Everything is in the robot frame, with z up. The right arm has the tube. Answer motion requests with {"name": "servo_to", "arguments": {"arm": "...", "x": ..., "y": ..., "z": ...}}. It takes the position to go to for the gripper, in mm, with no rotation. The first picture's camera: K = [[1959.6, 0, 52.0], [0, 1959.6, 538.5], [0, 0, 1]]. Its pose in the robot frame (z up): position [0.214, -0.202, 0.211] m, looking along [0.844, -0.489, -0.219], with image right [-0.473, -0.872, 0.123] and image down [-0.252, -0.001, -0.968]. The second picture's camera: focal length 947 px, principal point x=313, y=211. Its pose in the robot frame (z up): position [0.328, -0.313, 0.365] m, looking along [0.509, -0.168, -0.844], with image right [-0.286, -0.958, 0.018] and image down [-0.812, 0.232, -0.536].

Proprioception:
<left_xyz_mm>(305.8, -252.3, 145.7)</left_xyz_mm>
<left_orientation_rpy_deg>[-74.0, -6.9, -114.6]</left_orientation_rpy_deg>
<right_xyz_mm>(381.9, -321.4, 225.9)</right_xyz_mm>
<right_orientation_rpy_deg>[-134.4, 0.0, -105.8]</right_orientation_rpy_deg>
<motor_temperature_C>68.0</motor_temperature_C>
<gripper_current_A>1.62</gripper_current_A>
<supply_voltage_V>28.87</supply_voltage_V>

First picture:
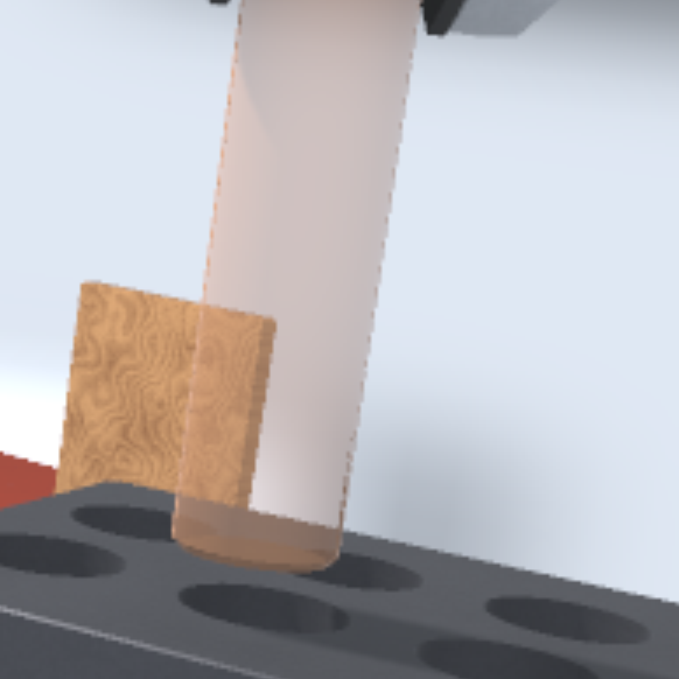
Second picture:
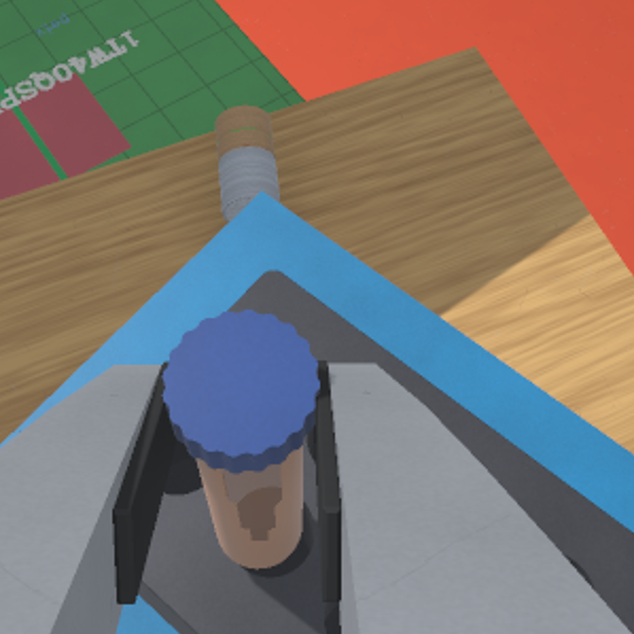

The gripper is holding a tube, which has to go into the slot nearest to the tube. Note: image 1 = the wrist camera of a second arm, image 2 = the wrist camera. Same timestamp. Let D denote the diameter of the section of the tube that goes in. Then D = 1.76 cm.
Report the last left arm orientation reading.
[-74.0, -6.9, -114.6]
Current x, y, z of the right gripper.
(381.9, -321.4, 225.9)
